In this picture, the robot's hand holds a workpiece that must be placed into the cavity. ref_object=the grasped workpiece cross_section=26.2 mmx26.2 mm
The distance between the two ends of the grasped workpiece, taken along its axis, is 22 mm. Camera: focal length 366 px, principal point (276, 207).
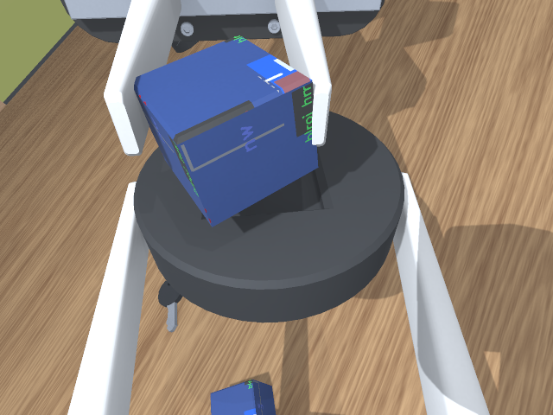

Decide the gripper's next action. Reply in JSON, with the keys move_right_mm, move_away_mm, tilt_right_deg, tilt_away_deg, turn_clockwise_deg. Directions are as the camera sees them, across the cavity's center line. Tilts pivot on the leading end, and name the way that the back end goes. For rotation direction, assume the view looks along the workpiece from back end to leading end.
{"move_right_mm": 6.2, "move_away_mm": 9.4, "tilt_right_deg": 6, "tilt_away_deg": 1, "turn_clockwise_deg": 28}
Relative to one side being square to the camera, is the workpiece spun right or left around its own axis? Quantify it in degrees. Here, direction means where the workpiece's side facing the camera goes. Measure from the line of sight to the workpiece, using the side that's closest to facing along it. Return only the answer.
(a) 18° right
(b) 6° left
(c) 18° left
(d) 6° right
a
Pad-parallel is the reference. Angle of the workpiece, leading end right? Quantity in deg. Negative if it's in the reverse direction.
8
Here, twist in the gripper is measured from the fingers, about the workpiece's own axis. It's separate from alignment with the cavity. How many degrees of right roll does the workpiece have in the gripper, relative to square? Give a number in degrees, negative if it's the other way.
28
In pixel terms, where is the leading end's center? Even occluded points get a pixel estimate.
(238, 166)
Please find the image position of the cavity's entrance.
(263, 170)
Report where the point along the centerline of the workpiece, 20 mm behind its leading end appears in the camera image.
(216, 88)
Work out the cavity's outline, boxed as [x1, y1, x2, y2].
[209, 136, 325, 213]
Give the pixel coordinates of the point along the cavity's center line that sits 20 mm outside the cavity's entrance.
(259, 104)
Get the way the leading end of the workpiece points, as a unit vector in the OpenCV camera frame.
[0.13, 0.66, 0.74]
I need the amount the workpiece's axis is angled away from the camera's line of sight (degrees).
50°
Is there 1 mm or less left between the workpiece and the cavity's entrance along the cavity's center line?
No
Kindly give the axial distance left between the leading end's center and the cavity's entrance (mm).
10.2 mm
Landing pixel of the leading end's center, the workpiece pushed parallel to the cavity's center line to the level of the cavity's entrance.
(242, 197)
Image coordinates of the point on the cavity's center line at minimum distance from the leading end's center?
(261, 139)
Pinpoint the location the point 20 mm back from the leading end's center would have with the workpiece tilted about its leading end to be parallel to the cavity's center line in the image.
(227, 85)
